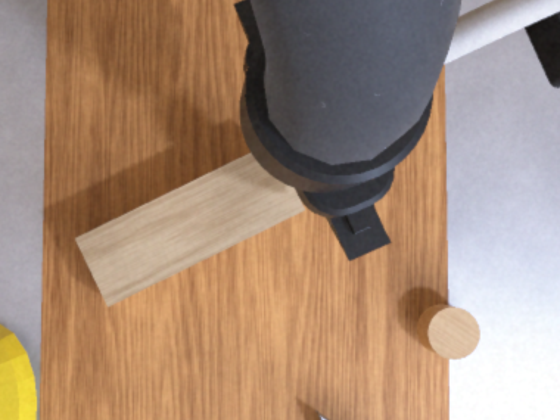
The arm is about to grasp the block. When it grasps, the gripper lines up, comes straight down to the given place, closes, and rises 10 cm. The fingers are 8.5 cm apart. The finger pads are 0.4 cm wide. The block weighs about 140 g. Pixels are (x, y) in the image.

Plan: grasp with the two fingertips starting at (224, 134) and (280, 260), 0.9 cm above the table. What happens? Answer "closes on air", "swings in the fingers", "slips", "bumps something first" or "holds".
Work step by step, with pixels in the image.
Way in: clear.
The fingers overlap it by 3.3 cm from their tips.
Width at the pads: 4.3 cm
Once gripped, the pads press on it head-on.
Weight: about 140 g
Center of mass: (190, 225), 4.2 cm horizontally from the middle of where it's gripped
The pads can hold that.
Answer: holds
